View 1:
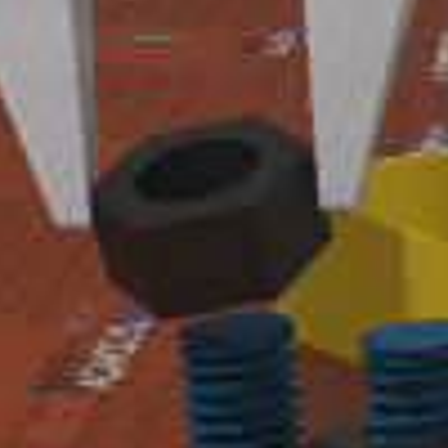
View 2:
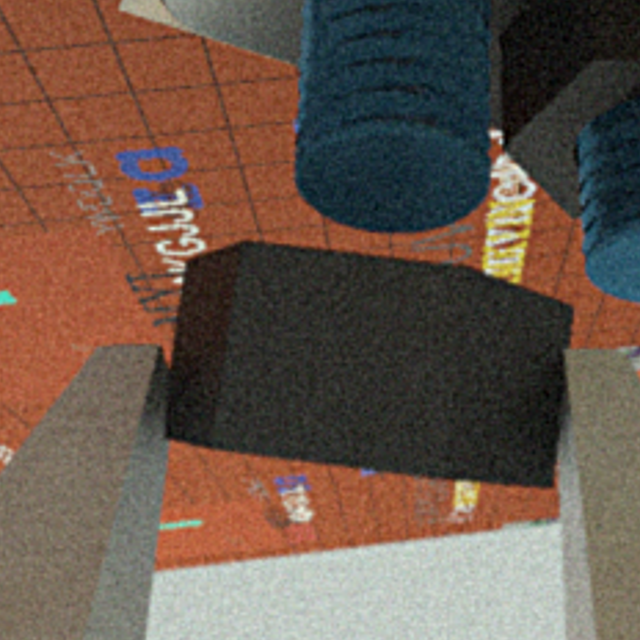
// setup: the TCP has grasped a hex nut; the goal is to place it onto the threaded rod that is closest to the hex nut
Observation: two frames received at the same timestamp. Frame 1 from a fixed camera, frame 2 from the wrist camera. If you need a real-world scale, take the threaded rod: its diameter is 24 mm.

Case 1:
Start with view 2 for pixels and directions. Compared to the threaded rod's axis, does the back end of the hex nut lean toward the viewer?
no

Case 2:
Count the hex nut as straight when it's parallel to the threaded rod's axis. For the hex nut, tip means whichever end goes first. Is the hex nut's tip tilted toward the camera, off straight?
Yes.

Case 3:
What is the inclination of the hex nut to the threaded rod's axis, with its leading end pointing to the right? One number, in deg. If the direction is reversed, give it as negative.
6

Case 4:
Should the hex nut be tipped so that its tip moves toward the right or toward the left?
Its tip should move toward the left.
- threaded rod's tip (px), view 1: (234, 323)
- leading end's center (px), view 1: (222, 262)
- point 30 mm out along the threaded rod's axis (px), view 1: (221, 170)
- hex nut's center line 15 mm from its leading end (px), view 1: (204, 194)
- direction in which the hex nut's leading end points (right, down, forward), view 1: [0.22, 0.84, 0.49]
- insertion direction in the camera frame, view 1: [0.08, 0.98, 0.19]
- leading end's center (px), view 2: (378, 281)
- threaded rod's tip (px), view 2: (392, 188)
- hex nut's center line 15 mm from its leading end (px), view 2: (360, 414)
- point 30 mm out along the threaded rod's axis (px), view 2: (385, 431)
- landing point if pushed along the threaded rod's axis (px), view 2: (381, 188)
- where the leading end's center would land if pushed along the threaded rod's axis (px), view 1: (228, 324)
